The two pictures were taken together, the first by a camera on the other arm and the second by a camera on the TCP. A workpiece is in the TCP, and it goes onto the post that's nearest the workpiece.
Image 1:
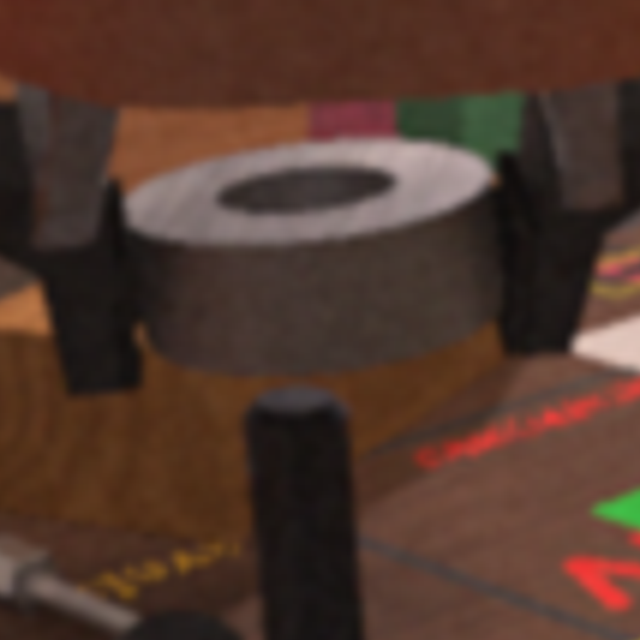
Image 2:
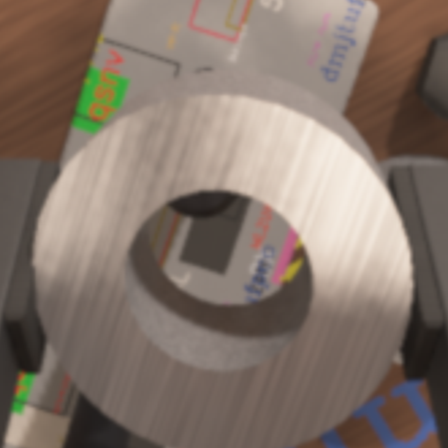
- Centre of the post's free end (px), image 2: (198, 180)
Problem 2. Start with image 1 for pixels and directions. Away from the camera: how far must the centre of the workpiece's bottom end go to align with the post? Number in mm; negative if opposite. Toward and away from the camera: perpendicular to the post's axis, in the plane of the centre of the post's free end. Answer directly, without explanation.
2.3
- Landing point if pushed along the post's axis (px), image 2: (227, 199)
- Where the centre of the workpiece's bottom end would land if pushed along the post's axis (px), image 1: (332, 402)
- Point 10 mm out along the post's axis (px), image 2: (196, 205)
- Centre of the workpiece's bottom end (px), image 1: (325, 316)
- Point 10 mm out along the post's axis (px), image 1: (287, 318)
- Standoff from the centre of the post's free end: 10.7 mm
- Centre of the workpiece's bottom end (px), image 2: (227, 228)
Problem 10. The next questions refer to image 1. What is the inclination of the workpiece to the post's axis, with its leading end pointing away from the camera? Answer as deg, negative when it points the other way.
1
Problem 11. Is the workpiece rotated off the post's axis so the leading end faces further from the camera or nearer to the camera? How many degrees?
1° further
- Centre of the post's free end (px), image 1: (294, 398)
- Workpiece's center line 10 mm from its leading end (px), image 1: (313, 235)
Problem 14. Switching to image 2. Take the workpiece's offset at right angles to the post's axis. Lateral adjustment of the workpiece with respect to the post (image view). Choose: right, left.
Left
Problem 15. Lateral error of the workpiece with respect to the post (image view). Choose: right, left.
Right
